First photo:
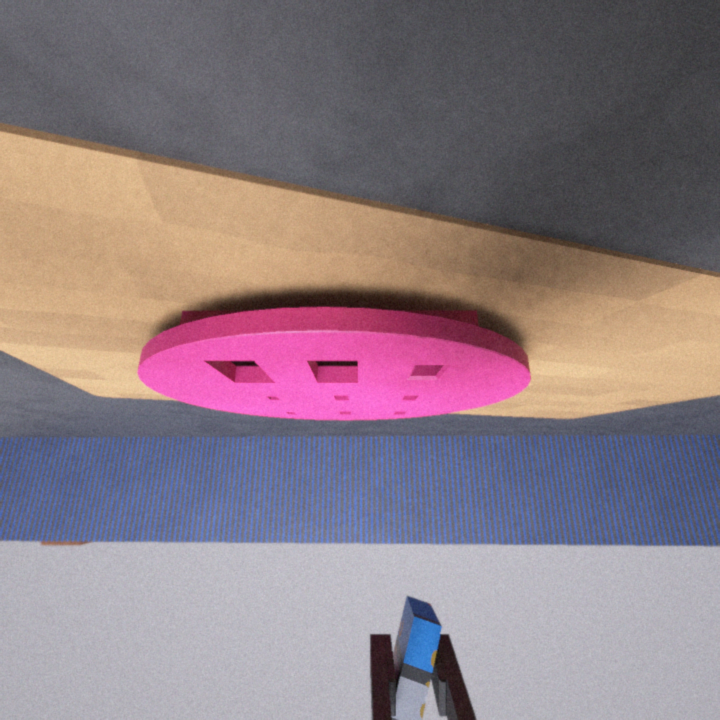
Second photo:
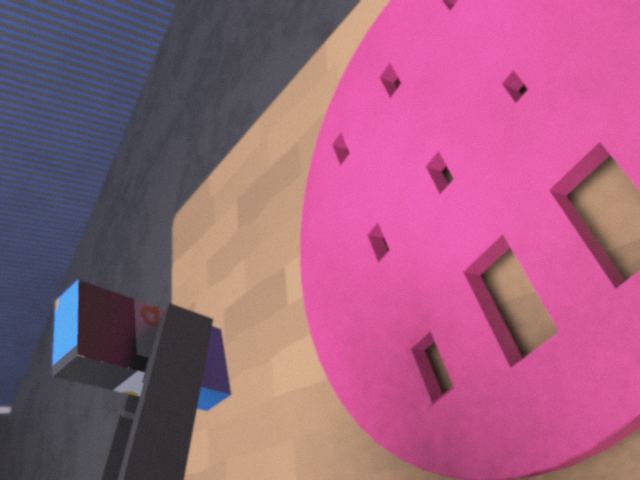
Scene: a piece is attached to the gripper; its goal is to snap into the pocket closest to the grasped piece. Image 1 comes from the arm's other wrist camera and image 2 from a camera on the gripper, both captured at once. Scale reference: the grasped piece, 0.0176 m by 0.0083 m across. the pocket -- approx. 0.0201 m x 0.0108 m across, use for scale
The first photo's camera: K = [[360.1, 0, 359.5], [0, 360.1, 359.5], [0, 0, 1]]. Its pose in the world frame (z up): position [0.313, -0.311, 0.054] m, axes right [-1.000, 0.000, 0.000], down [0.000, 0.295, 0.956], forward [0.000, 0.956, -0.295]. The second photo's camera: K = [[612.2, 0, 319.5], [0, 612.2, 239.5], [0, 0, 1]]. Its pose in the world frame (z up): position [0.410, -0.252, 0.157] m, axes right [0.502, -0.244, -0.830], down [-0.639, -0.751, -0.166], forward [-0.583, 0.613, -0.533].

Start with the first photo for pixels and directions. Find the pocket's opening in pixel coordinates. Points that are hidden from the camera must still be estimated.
[427, 373]

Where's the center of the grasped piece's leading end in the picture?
[423, 609]

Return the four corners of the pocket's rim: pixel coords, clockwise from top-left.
[417, 366], [446, 366], [435, 379], [410, 379]

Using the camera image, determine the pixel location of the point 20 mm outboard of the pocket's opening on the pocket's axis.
[430, 422]

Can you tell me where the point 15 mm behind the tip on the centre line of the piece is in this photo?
[410, 664]

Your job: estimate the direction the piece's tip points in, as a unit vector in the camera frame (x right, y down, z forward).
[0.30, -0.92, 0.26]

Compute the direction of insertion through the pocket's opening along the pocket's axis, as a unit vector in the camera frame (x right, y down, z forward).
[0.00, -0.96, 0.29]

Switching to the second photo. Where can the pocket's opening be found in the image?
[427, 366]

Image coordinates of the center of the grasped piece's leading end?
[214, 369]

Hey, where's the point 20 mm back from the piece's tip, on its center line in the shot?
[143, 348]

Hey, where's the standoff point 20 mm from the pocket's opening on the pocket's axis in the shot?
[379, 362]

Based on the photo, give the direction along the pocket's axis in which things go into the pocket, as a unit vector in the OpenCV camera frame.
[0.83, 0.17, 0.53]

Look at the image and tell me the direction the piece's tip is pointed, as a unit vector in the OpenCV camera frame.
[0.65, 0.36, 0.67]

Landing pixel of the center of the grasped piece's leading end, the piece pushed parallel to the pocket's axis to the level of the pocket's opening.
[454, 382]

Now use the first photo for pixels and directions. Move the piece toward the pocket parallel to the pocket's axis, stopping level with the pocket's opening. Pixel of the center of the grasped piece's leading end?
[412, 366]

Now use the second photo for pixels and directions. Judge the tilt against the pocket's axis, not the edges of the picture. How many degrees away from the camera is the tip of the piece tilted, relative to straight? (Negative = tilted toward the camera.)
14°

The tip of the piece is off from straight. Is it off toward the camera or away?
away

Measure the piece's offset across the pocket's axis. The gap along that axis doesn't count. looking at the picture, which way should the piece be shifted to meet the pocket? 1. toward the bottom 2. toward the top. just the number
2

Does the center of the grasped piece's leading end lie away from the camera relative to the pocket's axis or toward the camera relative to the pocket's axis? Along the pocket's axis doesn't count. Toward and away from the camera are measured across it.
Toward

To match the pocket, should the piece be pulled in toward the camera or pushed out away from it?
Pushed out

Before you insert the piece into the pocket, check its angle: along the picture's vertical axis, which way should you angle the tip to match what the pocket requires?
Up

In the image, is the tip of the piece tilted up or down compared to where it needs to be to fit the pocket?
down
